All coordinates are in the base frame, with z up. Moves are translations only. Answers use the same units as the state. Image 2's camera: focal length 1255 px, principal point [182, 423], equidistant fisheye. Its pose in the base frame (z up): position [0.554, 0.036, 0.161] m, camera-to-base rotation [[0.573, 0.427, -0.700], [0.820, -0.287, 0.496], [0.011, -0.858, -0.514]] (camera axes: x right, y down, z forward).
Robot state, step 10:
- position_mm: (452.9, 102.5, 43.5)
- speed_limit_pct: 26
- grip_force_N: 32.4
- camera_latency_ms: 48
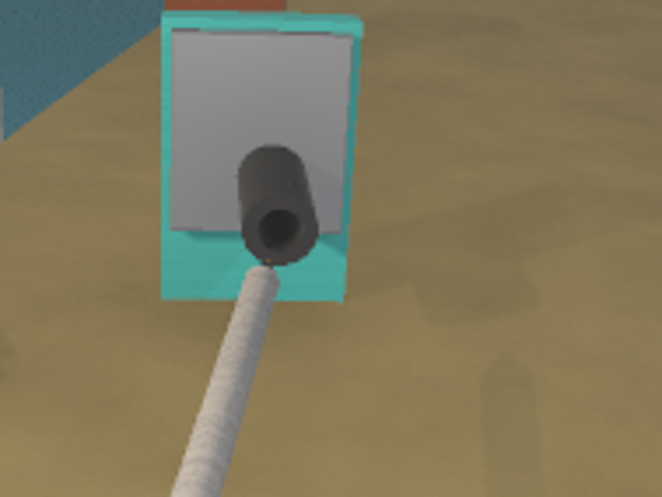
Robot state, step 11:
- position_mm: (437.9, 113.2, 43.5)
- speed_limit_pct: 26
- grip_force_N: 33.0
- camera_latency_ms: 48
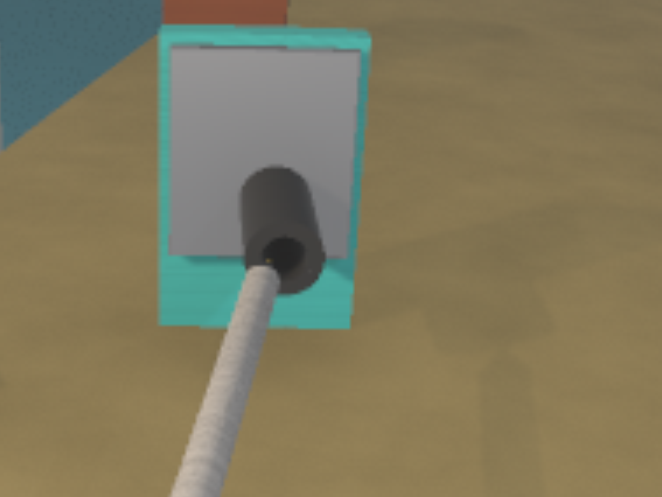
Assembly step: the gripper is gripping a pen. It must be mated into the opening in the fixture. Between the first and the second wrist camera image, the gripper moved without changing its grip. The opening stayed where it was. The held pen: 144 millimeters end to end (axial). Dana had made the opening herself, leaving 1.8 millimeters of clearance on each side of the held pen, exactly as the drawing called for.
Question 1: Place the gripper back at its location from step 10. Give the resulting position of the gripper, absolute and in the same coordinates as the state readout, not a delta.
(452.9, 102.5, 43.5)
